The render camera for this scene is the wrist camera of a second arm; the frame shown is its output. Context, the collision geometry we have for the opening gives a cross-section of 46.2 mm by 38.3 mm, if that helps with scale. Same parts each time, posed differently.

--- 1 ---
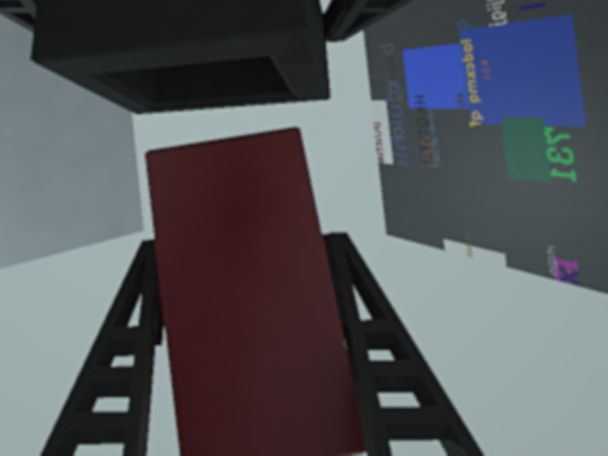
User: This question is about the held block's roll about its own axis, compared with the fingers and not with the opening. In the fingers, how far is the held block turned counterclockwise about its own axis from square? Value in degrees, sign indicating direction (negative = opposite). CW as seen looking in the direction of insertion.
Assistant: -1

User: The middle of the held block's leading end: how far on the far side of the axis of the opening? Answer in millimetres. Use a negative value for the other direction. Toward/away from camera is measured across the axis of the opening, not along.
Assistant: -2.1

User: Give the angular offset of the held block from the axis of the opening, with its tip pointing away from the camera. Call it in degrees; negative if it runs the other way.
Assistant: -2

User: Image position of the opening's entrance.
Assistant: (201, 88)

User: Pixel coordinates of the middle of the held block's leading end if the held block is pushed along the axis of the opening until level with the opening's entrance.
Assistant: (222, 85)

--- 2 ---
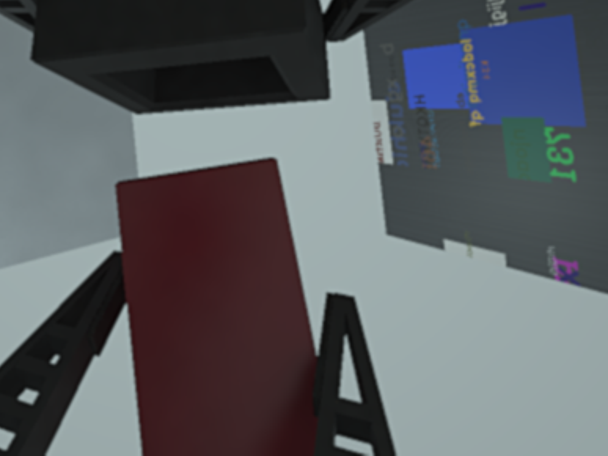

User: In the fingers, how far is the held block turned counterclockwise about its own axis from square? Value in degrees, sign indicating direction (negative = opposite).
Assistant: -20

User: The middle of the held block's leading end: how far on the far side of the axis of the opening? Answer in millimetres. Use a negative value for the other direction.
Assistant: -4.4

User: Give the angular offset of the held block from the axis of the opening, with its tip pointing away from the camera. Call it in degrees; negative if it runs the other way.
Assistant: 0

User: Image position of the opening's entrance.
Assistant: (201, 88)

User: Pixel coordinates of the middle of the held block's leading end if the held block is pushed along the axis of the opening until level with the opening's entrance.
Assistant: (196, 83)

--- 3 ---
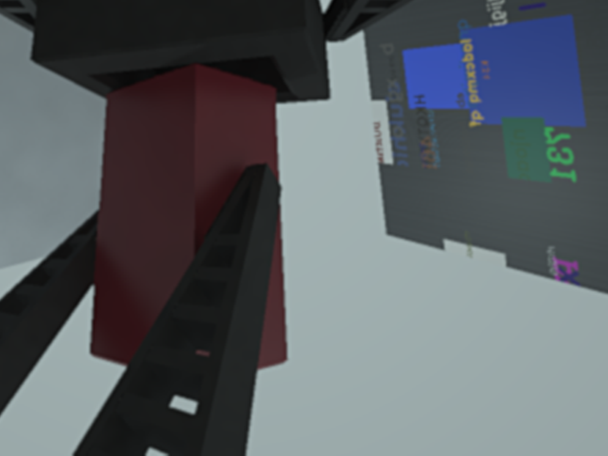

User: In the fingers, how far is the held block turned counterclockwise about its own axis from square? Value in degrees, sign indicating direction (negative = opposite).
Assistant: 3

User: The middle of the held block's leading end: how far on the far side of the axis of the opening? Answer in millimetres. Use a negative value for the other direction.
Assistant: 0.2

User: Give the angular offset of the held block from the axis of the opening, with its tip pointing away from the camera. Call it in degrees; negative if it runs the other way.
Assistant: 0

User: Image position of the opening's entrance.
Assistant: (201, 88)

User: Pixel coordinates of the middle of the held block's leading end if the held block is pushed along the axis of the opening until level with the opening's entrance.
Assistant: (189, 88)

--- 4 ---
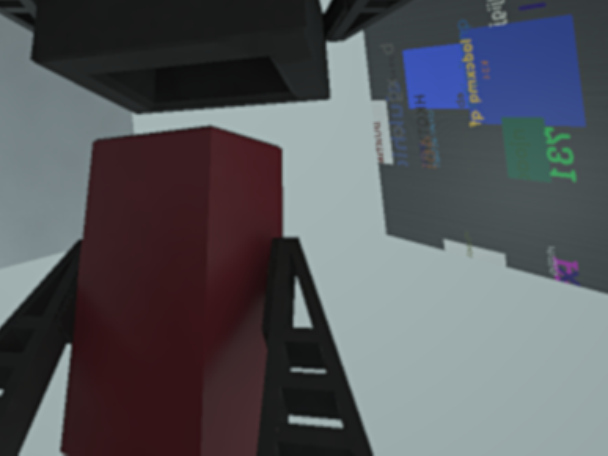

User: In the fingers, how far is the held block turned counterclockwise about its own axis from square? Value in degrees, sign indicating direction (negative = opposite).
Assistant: 20

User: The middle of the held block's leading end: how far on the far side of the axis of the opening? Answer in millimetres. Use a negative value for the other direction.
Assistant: -9.5

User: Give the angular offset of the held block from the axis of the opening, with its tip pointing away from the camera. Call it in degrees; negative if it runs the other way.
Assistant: 0

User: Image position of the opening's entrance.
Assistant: (201, 88)

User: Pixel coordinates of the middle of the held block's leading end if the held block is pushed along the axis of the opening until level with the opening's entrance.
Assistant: (188, 78)

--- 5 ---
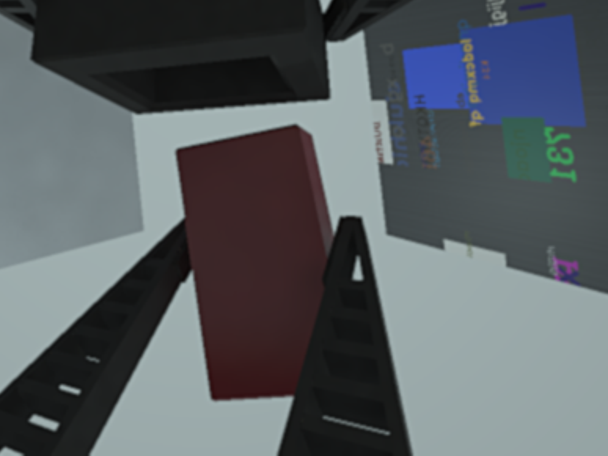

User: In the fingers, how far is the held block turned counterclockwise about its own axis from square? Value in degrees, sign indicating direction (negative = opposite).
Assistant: -13

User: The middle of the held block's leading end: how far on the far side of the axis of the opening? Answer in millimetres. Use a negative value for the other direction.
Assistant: 23.8

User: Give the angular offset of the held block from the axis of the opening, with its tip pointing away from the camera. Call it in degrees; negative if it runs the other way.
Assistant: -3

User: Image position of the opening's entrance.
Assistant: (201, 88)

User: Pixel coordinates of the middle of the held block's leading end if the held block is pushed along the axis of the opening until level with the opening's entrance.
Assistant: (245, 107)

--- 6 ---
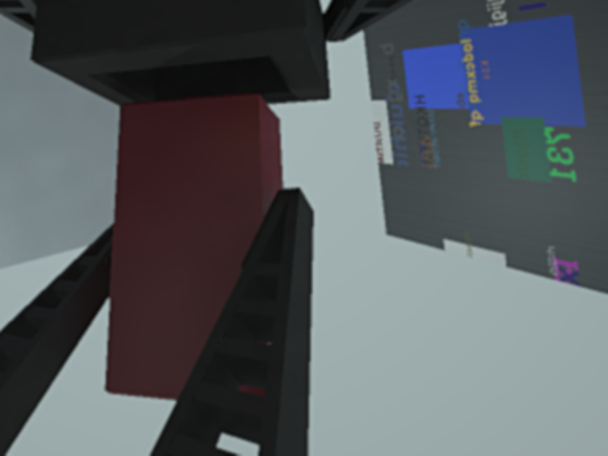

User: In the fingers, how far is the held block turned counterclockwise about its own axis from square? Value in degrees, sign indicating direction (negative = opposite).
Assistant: -24

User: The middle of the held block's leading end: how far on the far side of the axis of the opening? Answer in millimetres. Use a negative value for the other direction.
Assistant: 2.7

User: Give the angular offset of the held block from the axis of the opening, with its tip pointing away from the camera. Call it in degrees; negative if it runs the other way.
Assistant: 0

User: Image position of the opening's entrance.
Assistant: (201, 88)

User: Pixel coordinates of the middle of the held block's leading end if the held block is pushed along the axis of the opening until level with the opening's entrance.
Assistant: (204, 90)

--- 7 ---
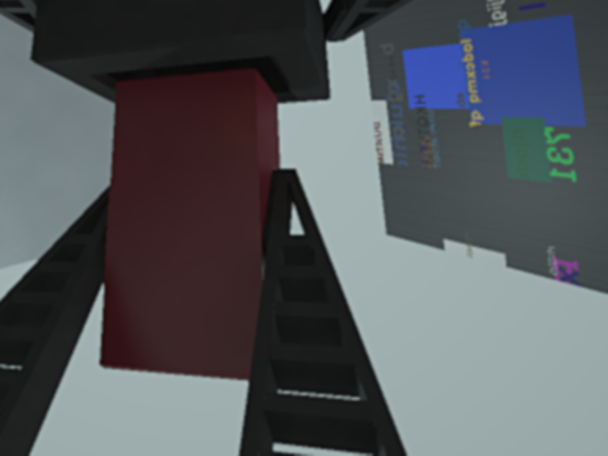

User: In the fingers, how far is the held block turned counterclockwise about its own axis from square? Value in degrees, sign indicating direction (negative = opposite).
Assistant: 0

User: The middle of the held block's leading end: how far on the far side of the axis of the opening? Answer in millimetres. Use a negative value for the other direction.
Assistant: 0.0

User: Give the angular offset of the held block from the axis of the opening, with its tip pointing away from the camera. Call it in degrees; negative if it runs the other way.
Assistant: 0

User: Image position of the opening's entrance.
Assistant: (201, 88)

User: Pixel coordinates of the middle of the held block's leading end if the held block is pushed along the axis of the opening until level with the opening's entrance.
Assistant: (201, 88)
